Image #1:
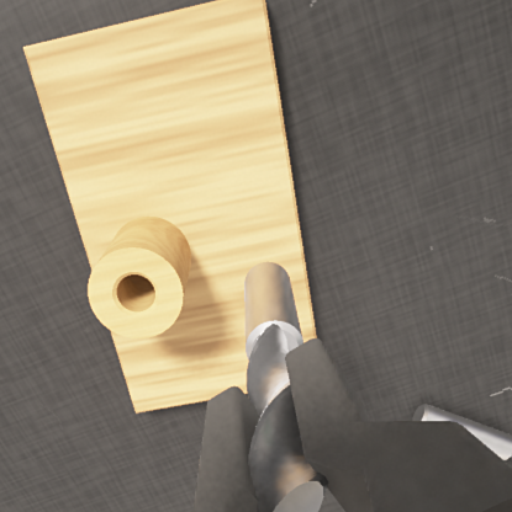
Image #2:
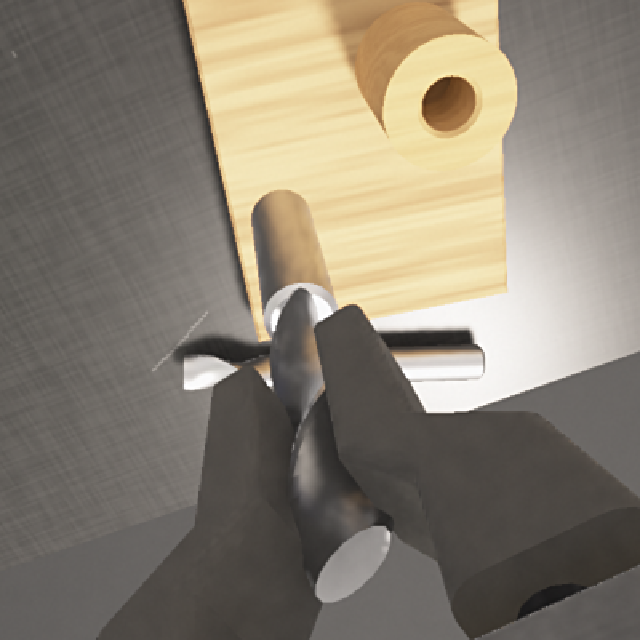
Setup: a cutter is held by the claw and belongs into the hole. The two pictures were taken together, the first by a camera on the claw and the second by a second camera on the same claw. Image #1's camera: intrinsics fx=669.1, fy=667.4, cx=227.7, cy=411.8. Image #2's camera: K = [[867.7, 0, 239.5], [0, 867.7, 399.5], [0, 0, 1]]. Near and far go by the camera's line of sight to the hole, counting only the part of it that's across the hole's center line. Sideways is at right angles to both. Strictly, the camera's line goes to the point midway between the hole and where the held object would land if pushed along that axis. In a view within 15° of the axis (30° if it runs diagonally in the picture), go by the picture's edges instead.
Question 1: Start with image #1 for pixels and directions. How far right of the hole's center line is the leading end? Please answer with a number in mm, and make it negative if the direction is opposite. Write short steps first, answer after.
Leading end at (267, 283), hole at (135, 294)
Gap along the axis ≈ 27.1 mm
Pushed straight in, it lands at (263, 252)
Its miss has a component of 118.4 px right
Scale that way ≈ 3.64 px/mm
Offset = 118.4 / 3.64 = 32.5 mm
=> 32.5

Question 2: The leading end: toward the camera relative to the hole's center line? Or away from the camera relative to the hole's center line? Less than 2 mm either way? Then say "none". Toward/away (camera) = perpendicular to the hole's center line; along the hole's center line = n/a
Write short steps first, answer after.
Image #1: leading end at (267, 283), hole at (135, 294)
Image #2: leading end at (280, 216), hole at (449, 105)
Let g be the gap along the axis, d the offset away from image #1's camera, and s the offset to the right in image #1
s ≈ 32.5 mm
In image #1 it looks -15.0 mm out along the axis: 0.35 g + 0.91 d - 0.23 s = -15.0
In image #2 it looks -6.8 mm out along the axis: 0.35 g - 0.49 d - 0.79 s = -6.8
Solving: g = 27.5 mm, d = -18.9 mm
=> toward

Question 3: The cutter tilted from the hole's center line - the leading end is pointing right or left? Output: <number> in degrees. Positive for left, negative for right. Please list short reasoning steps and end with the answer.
Leading end at (267, 283)
50 mm back along its center line: (277, 374)
If it were straight, that would be at (277, 374)
The difference has a component of 0.0 px left
At about 5.84 px/mm, that's 0.0 / 5.84 = 0.0 mm
Its rear end leans asin(0.0 / 50) = 0° that way
=> 0
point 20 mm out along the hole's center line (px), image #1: (124, 320)
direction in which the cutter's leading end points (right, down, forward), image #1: [0.02, -0.48, 0.88]
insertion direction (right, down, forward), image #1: [0.02, -0.48, 0.88]
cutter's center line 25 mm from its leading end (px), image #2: (292, 276)
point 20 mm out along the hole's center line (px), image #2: (476, 134)
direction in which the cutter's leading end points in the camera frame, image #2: [-0.04, -0.55, 0.84]
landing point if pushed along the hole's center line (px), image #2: (270, 167)

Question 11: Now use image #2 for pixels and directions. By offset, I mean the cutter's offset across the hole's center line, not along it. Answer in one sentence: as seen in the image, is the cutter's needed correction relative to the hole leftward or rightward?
Its needed correction is rightward.

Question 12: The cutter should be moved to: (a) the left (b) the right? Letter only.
b
